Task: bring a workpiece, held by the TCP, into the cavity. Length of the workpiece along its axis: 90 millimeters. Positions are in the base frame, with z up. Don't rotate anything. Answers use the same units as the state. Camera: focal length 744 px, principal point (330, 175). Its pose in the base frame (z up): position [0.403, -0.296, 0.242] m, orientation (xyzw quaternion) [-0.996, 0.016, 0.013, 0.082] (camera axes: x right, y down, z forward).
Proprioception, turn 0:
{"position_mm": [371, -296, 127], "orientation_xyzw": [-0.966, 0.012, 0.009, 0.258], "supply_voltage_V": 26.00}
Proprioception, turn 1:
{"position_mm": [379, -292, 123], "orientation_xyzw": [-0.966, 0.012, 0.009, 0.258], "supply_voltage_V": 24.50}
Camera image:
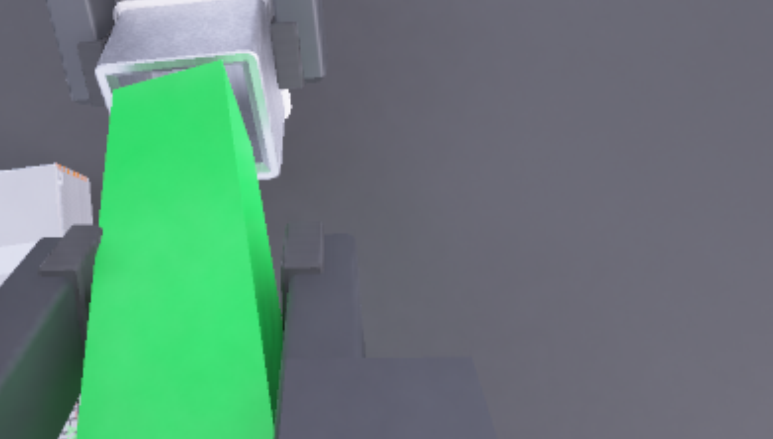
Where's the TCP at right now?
[379, -292, 123]

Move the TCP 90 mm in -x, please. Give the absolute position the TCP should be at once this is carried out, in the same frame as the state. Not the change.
[289, -292, 123]

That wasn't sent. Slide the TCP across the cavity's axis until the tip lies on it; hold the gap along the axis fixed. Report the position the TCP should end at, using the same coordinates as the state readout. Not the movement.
[379, -294, 120]

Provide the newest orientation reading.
[-0.966, 0.012, 0.009, 0.258]
